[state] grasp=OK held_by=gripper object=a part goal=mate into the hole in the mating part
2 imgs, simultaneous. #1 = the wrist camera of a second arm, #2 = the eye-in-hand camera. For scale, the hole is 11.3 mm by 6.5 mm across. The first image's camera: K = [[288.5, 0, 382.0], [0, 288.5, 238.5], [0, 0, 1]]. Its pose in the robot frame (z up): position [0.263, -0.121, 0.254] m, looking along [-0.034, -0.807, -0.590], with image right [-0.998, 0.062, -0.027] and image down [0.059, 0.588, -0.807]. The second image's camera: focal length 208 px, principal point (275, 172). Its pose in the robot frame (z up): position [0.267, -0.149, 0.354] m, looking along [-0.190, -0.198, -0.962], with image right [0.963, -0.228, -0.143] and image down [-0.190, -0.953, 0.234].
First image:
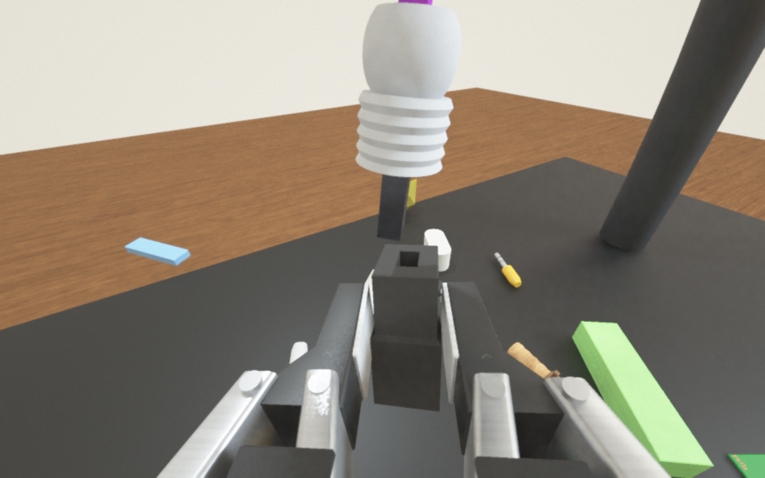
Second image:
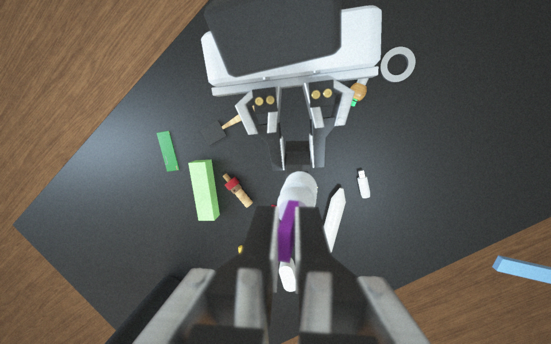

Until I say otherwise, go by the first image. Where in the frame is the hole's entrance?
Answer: (408, 258)
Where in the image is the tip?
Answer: (391, 230)
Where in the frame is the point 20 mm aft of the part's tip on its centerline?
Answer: (399, 158)
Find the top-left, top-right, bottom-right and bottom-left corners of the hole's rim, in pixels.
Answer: (399, 250), (419, 251), (417, 266), (395, 266)
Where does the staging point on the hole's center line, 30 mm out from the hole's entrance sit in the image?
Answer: (406, 159)
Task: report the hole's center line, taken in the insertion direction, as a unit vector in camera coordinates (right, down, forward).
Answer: [0.04, 0.93, 0.35]
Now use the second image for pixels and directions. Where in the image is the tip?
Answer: (303, 177)
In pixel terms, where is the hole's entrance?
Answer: (297, 178)
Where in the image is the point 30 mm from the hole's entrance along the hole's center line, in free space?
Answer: (298, 201)
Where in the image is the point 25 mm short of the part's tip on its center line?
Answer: (299, 193)
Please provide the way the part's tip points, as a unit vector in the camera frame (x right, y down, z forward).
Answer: [0.23, -0.34, 0.91]
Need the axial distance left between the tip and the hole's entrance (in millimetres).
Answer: 12
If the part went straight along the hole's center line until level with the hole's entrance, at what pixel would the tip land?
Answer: (303, 170)
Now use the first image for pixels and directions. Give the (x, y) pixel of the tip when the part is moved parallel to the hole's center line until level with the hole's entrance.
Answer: (392, 268)
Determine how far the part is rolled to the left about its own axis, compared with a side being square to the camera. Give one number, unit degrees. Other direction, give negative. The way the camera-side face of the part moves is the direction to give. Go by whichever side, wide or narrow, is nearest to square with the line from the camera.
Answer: 5.5
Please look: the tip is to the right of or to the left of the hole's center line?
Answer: Left
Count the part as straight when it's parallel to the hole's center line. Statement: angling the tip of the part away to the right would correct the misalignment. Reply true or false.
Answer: true
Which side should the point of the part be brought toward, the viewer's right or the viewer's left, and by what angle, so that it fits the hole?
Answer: The viewer's right, 7.6°
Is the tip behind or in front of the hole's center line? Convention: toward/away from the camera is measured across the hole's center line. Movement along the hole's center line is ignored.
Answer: In front
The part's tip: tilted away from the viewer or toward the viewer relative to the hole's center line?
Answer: Away
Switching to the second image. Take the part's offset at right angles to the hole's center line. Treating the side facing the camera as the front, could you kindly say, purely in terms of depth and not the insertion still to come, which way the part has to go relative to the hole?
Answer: Toward the back
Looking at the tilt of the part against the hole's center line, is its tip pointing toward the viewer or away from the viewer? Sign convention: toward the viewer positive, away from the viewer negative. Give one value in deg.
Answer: -8.8
